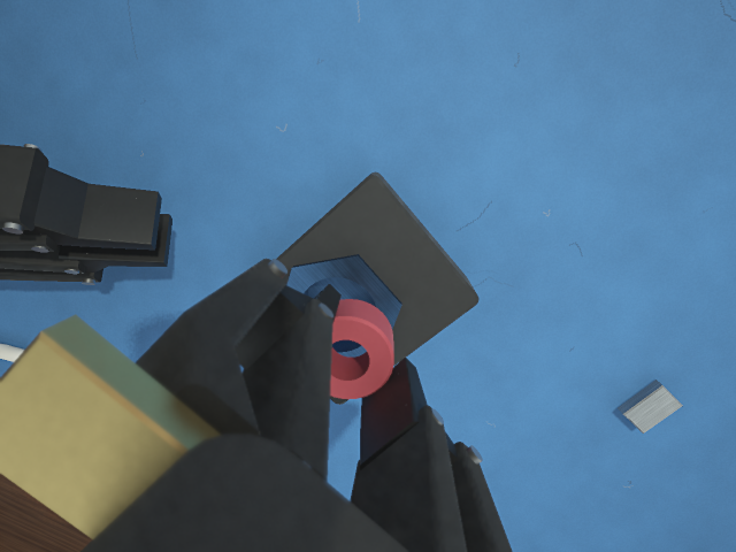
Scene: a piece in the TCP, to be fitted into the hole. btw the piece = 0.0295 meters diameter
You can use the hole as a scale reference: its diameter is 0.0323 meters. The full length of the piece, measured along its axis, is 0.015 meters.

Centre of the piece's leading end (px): (350, 338)
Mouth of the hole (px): (337, 315)
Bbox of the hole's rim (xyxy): [297, 277, 377, 352]
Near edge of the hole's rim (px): (347, 279)
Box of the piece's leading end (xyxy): [308, 299, 393, 375]
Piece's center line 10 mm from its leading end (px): (348, 353)
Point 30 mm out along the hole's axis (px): (325, 350)
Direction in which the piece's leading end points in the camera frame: [0.04, -0.33, 0.94]
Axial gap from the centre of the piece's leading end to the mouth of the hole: 23.3 mm
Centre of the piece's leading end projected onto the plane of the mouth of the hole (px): (356, 313)
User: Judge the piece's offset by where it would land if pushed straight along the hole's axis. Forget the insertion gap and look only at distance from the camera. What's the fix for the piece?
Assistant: Move it away from the camera.
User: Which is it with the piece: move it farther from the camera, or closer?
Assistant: Move it farther from the camera, 3.2 mm.
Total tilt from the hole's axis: 2.1°
